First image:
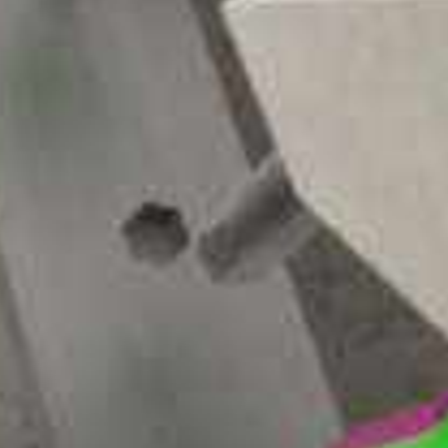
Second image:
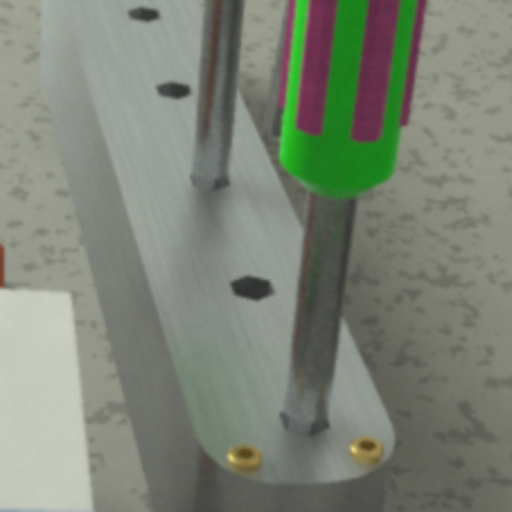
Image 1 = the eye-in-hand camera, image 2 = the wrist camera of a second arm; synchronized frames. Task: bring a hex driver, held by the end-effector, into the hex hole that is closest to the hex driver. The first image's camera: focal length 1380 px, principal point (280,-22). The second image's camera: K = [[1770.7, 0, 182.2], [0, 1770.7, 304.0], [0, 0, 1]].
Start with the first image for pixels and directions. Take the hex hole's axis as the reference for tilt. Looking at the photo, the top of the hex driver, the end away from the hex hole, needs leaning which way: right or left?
left
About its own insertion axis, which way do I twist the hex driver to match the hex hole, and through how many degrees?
Clockwise, through 10 degrees.
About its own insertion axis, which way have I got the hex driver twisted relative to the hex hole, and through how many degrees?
Counterclockwise, through 10 degrees.
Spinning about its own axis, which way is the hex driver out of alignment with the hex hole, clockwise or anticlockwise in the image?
It's out anticlockwise.
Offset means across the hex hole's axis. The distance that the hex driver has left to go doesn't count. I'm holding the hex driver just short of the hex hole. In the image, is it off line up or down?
down
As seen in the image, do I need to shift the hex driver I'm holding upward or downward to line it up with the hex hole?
upward
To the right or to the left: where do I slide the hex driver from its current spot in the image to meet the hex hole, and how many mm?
To the left, 3.0 mm
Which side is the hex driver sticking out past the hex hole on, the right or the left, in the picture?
right
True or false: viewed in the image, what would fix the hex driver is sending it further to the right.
False
